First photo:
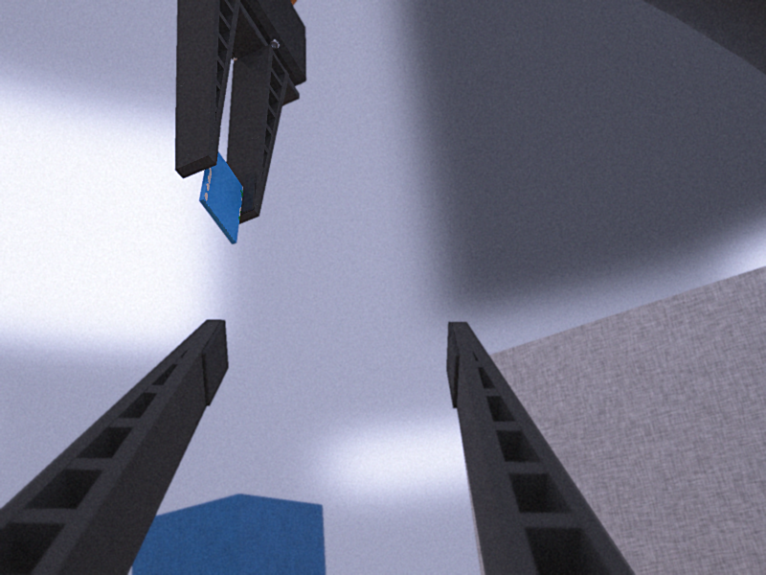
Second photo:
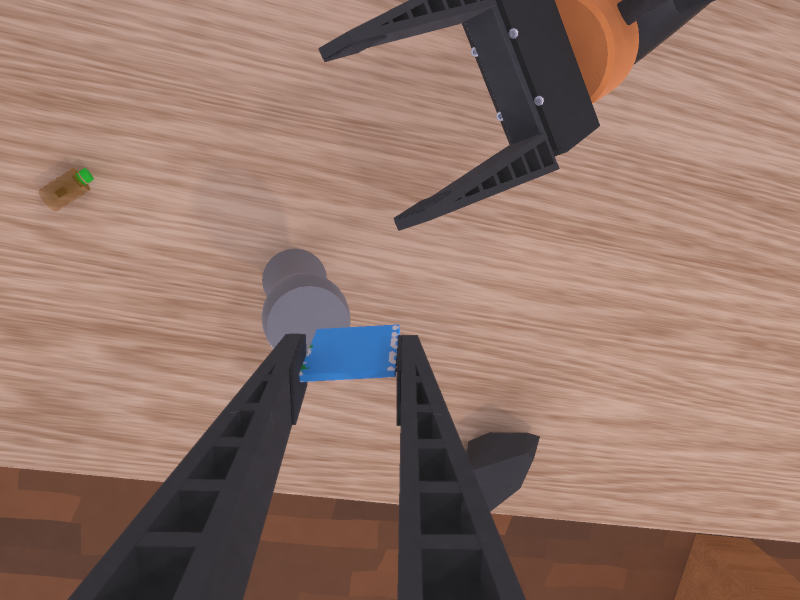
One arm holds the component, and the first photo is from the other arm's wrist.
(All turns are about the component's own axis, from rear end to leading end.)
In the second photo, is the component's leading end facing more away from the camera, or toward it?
Away
